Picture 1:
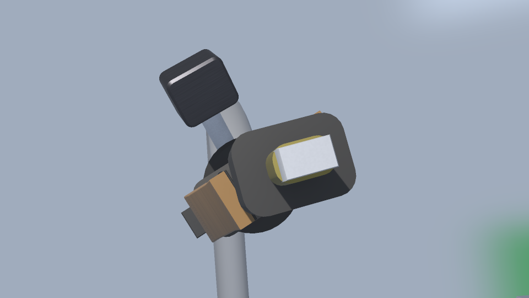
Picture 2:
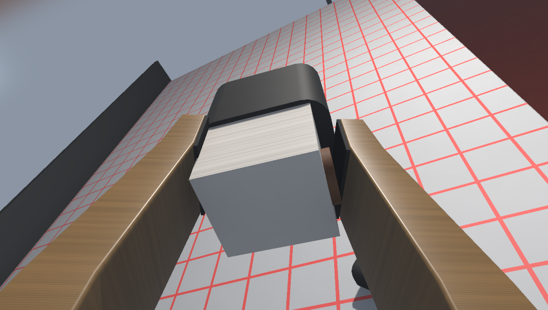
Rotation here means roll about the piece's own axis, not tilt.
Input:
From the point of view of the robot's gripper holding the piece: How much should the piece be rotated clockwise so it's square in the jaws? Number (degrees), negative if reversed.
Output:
17
